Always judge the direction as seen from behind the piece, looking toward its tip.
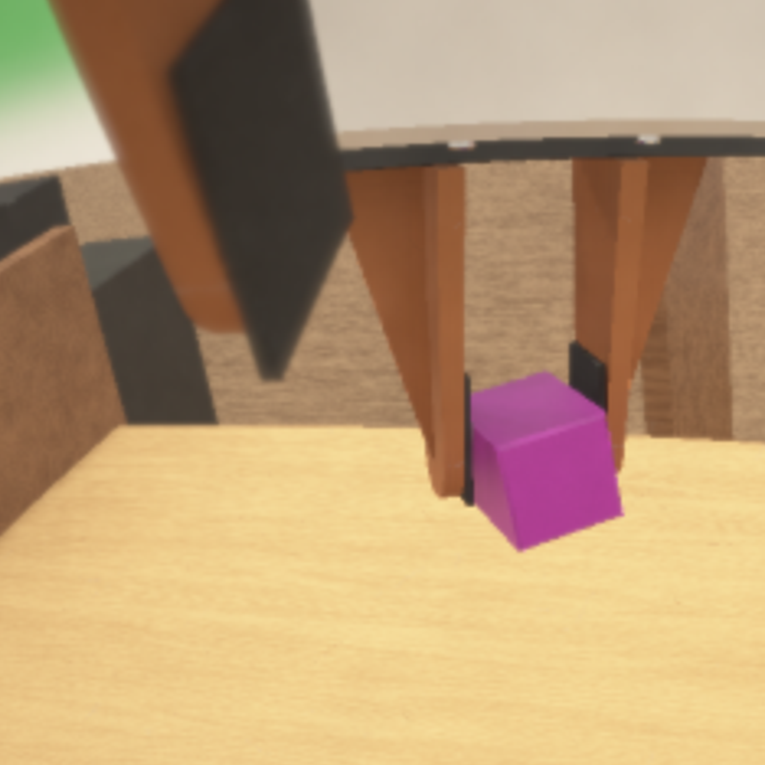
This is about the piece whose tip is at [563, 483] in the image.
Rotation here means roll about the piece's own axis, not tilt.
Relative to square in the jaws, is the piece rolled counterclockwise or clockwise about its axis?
clockwise

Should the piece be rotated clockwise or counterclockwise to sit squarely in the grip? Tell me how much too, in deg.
counterclockwise, 10.8°
